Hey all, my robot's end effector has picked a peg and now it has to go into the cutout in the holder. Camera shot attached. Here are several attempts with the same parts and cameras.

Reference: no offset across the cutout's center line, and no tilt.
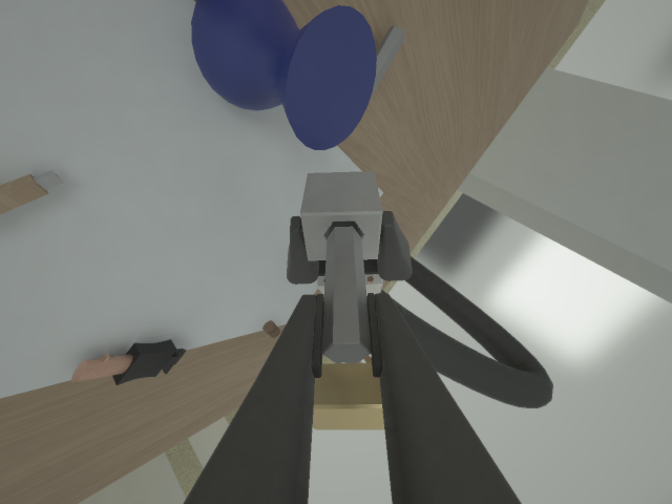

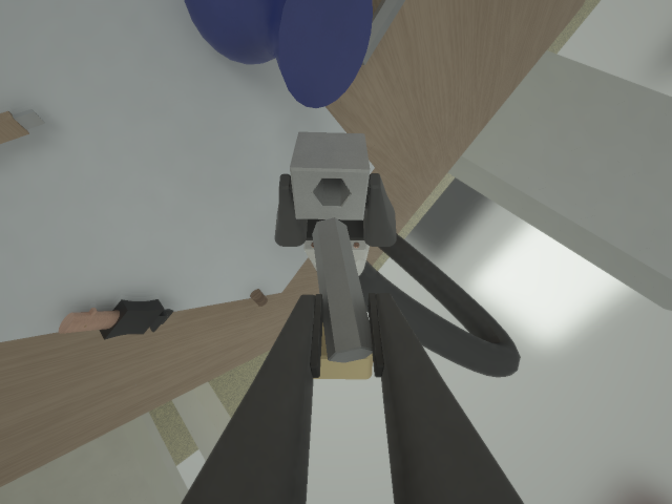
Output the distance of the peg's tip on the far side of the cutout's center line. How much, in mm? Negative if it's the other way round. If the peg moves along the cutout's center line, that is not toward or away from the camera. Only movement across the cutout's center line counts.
6
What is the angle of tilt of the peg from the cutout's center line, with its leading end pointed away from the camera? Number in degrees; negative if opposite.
-4
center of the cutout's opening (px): (331, 193)
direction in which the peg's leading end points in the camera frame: [-0.15, -0.78, 0.61]
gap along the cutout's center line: 21 mm

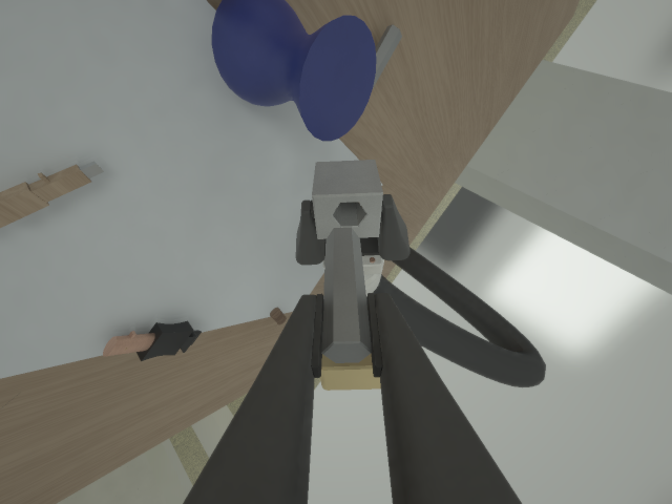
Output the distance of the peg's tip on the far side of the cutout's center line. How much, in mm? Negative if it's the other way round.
-4
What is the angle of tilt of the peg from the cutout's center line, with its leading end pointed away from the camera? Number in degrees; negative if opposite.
2
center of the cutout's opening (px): (349, 215)
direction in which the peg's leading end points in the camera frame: [-0.01, -0.67, 0.74]
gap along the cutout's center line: 24 mm

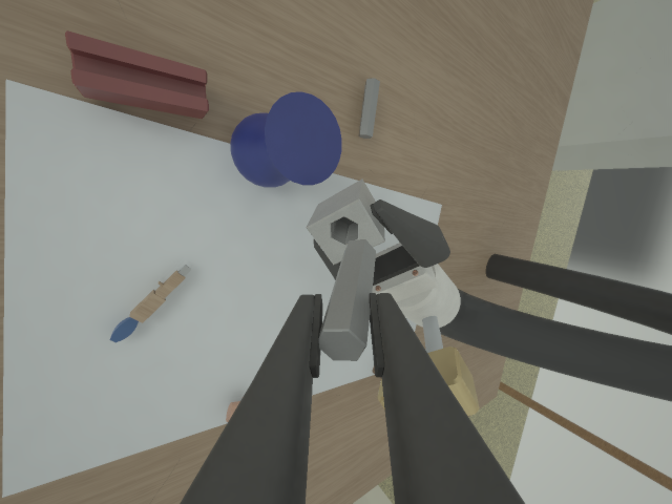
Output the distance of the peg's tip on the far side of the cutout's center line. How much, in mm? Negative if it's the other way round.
-5
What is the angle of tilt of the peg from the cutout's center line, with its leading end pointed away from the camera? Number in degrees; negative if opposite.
1
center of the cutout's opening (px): (344, 231)
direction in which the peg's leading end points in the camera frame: [0.18, -0.50, 0.85]
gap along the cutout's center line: 28 mm

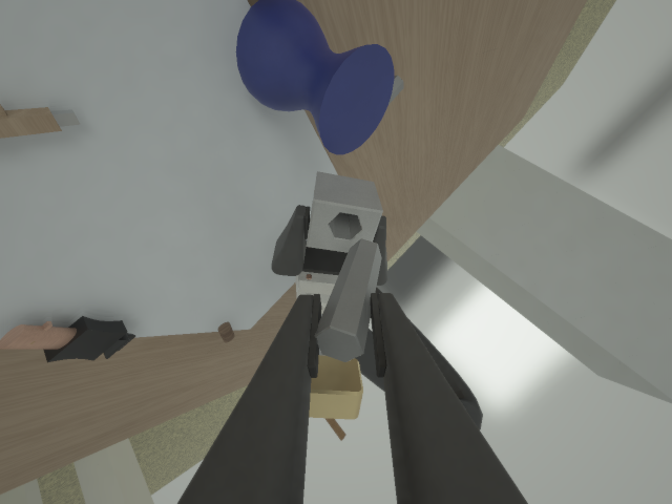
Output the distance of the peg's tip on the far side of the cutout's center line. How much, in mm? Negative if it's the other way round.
3
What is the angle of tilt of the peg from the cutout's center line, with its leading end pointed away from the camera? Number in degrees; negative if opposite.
9
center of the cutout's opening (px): (345, 227)
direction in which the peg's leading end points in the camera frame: [0.24, -0.49, 0.84]
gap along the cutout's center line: 21 mm

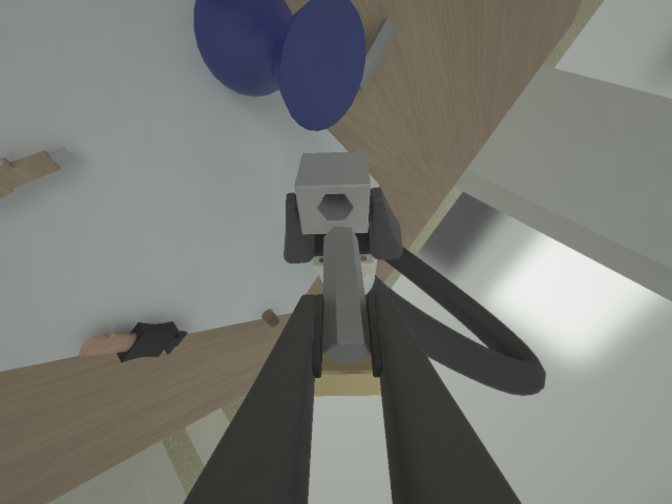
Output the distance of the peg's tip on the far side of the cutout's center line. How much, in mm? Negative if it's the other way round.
4
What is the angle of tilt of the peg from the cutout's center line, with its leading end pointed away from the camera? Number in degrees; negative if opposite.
0
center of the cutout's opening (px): (335, 208)
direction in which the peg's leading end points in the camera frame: [-0.03, -0.68, 0.73]
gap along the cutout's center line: 19 mm

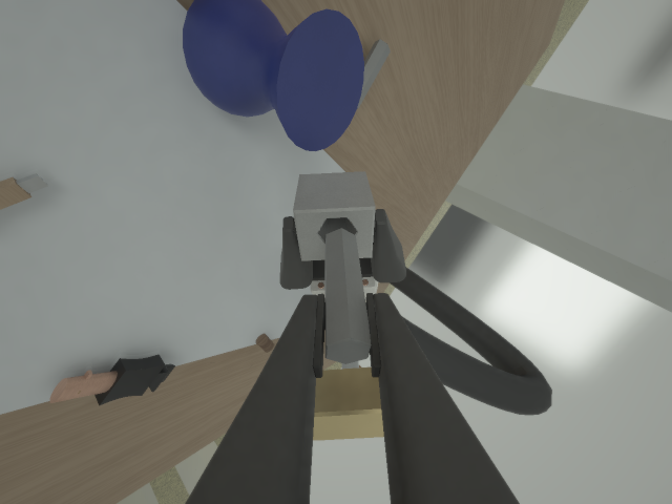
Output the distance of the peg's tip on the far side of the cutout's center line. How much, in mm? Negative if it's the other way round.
4
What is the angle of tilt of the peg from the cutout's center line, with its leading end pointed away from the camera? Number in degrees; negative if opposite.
0
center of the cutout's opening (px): (337, 233)
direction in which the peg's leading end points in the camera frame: [-0.04, -0.64, 0.77]
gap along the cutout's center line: 2 mm

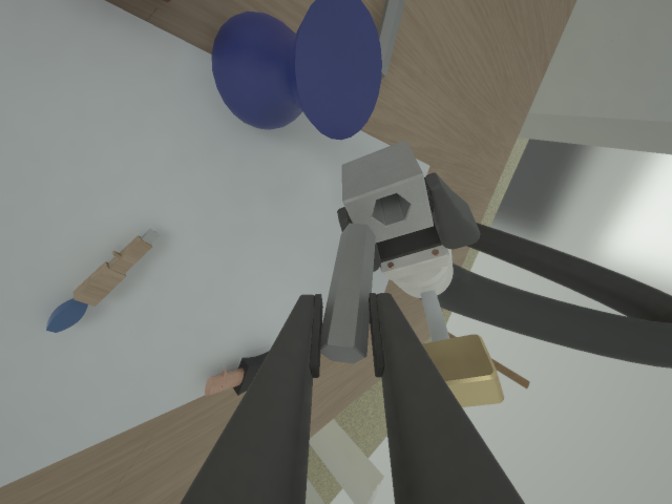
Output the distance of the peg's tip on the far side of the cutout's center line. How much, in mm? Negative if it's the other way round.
4
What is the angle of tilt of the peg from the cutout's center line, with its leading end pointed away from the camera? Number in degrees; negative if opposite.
-2
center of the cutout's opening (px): (390, 210)
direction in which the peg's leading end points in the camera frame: [0.15, -0.72, 0.68]
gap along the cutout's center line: 9 mm
